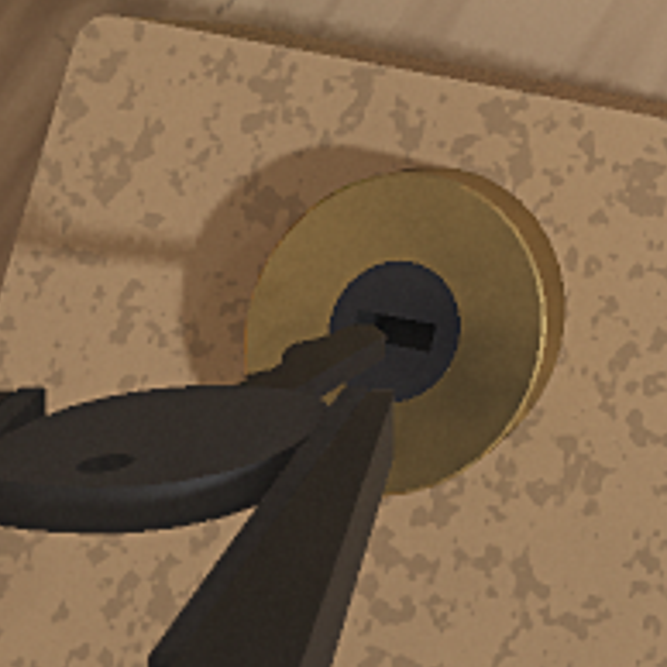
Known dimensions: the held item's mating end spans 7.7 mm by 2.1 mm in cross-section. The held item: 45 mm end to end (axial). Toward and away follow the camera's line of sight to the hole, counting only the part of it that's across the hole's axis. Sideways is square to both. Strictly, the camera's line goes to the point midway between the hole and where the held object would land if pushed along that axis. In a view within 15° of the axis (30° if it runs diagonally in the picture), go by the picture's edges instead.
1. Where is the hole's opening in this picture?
(394, 330)

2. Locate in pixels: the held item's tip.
(362, 336)

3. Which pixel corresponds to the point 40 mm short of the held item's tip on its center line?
(108, 483)

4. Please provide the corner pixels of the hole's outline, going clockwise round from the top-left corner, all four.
(358, 309), (436, 324), (430, 352), (351, 337)

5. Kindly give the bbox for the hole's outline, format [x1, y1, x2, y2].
[351, 309, 436, 352]

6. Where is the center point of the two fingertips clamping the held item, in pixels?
(196, 415)

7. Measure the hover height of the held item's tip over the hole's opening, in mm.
12 mm

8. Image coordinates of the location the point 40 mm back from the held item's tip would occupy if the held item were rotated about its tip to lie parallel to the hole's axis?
(193, 419)

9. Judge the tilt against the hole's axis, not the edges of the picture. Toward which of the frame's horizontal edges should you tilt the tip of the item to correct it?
Toward the bottom edge

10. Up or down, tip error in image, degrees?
Up 2°

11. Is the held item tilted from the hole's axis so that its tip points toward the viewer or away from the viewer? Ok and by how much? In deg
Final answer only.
toward, 11°

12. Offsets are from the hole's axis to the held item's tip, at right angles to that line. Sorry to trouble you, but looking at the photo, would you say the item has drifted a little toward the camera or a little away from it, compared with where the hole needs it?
toward

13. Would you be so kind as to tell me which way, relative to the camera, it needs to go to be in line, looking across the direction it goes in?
Away from the camera

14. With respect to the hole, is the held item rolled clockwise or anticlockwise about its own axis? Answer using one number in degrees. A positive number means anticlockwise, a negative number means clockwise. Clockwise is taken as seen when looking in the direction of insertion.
10

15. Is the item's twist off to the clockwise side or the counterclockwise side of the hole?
counterclockwise

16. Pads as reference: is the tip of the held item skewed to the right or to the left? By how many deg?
right, 9°
